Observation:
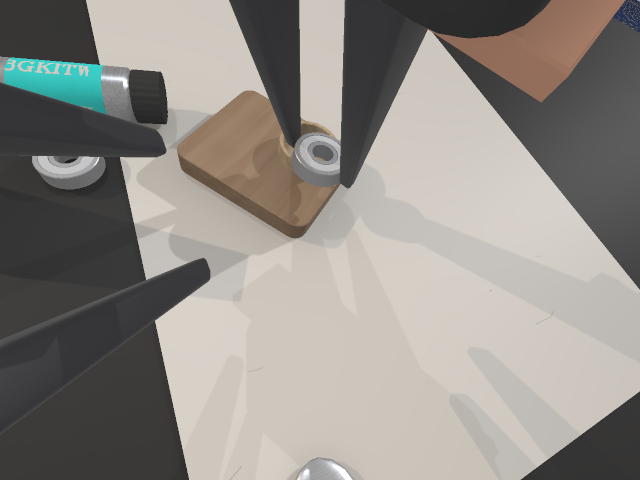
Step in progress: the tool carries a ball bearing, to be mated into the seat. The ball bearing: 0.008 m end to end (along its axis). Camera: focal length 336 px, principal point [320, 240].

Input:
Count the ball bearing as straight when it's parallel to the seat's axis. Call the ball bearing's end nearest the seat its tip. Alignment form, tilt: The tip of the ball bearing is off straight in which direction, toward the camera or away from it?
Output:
The tip is off straight by 2.6° toward the camera.
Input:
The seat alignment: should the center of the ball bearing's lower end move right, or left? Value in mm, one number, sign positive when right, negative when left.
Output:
-6.6
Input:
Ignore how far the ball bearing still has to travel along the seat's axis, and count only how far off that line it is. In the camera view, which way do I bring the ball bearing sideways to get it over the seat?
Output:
To the left
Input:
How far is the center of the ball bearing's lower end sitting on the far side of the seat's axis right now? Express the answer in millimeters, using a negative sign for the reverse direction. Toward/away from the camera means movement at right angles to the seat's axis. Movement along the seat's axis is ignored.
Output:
-15.9
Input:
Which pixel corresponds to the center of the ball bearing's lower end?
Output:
[318, 165]
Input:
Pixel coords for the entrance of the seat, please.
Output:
[309, 142]
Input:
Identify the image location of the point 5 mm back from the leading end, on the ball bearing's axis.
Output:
[321, 157]
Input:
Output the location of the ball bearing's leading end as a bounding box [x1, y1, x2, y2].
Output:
[291, 144, 344, 186]
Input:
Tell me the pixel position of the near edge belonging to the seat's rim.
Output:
[303, 161]
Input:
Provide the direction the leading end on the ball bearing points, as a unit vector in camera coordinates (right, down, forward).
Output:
[-0.26, 0.49, 0.83]
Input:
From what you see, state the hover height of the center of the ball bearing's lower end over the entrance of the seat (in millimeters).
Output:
4.5 mm
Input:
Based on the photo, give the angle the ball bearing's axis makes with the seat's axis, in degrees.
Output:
3.2°
